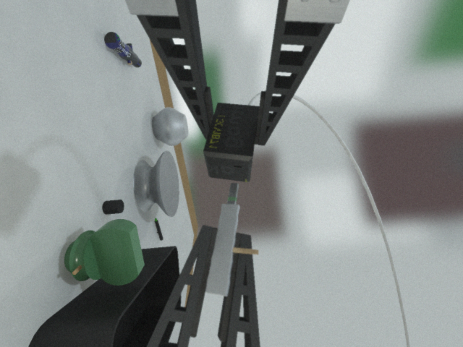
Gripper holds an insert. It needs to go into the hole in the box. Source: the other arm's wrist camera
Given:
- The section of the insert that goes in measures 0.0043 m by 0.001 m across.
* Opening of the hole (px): (237, 166)
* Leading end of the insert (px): (234, 183)
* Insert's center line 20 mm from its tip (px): (228, 221)
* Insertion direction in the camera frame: [0.16, -0.84, 0.53]
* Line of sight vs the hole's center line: 56 degrees
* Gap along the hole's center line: 11 mm
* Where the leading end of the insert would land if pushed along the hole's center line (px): (237, 165)
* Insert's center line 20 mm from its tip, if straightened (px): (227, 222)
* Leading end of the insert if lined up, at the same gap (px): (234, 184)

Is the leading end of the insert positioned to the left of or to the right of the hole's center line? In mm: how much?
0 mm

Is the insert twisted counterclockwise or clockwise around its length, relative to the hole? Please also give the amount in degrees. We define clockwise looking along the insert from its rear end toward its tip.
Hard to tell from this view: probably between 3 degrees clockwise and 48 degrees counterclockwise. I'd look again from closer, or from another side.

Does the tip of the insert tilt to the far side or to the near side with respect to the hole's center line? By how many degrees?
6 degrees to the far side
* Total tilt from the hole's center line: 6 degrees
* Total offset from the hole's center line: 1 mm
